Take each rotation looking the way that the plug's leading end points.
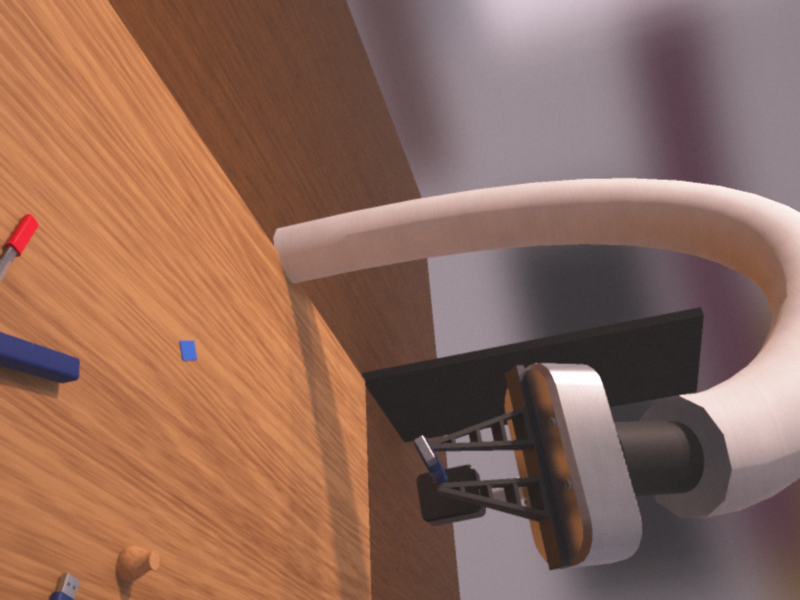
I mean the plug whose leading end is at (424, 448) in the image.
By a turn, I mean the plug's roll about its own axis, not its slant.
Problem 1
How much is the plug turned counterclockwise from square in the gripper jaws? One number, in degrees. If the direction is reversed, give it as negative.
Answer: -20
